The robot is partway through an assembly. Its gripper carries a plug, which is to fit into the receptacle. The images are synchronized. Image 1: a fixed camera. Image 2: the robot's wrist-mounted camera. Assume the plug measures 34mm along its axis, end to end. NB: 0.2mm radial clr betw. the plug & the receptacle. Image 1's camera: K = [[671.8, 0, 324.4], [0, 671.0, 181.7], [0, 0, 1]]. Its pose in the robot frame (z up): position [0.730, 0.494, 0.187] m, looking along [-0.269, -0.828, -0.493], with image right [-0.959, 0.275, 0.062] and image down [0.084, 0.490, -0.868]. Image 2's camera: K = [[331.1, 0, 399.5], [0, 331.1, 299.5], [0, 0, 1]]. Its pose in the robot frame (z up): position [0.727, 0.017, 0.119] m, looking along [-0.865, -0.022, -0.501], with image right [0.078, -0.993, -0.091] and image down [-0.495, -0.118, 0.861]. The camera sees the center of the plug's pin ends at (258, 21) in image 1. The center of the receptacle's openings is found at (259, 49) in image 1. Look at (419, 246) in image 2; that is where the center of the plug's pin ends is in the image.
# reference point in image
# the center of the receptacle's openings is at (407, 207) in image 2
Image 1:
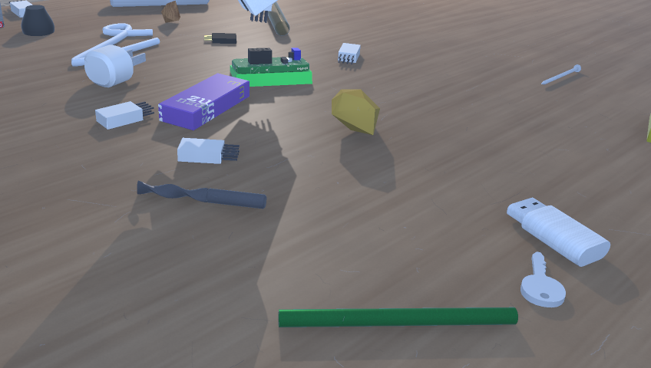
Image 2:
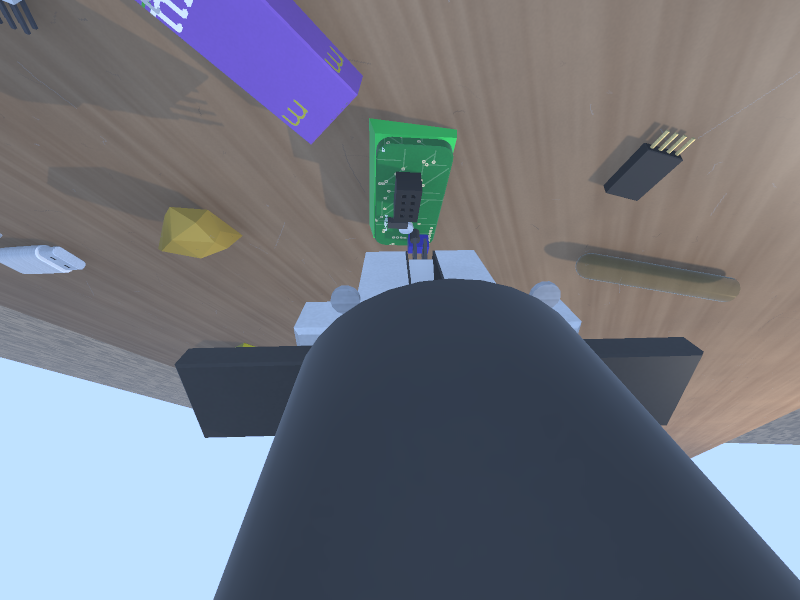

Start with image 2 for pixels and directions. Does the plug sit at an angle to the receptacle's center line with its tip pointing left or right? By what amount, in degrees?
2° right

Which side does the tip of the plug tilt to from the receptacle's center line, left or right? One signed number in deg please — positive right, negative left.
2

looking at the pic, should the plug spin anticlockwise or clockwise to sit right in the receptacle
clockwise

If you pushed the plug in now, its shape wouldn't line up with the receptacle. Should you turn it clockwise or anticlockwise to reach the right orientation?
Turn it clockwise.
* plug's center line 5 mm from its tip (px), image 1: (259, 14)
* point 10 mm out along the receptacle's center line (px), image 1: (259, 36)
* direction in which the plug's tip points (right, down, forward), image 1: [-0.17, 0.92, 0.36]
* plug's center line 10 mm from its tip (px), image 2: (419, 271)
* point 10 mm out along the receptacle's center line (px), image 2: (408, 226)
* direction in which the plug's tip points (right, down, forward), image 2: [0.00, -0.93, 0.37]
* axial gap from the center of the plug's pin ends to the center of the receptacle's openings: 20.0 mm
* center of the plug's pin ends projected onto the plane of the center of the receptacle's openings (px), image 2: (416, 206)
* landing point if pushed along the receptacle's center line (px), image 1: (258, 48)
